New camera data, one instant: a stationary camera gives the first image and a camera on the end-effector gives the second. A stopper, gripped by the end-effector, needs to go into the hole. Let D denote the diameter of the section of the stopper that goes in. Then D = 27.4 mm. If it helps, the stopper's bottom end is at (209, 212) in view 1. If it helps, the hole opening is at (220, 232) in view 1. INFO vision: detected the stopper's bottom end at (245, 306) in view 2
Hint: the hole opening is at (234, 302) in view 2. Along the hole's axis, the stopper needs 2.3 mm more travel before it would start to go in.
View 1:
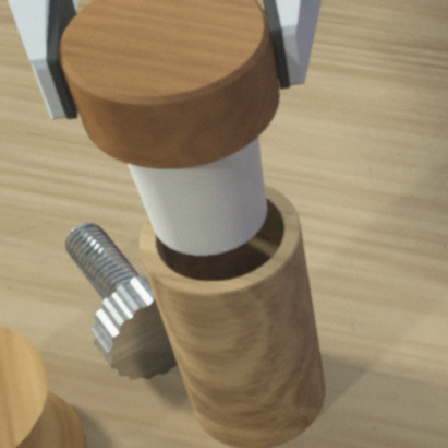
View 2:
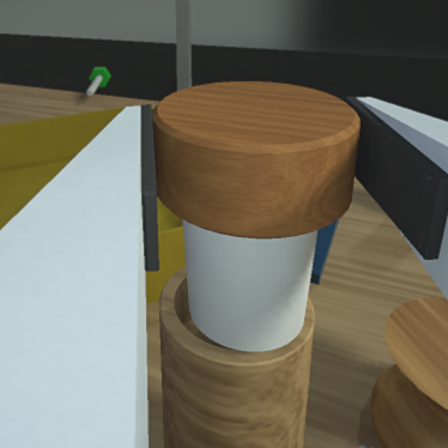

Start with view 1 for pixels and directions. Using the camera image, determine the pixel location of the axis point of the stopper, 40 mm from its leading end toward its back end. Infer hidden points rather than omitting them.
(172, 62)
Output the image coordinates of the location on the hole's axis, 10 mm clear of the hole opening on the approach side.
(212, 199)
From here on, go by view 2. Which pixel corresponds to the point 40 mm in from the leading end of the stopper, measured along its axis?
(251, 139)
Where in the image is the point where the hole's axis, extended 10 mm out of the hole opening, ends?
(235, 265)
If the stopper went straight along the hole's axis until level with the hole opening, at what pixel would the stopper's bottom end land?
(245, 315)
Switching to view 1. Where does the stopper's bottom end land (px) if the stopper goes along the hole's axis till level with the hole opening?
(211, 220)
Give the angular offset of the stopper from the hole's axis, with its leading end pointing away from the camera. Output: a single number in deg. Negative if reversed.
0
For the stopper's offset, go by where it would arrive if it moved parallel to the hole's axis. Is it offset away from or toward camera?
Away
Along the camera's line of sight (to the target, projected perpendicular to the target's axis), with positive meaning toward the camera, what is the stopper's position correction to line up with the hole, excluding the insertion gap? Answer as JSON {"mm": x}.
{"mm": 4.4}
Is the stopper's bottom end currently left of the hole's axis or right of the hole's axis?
left
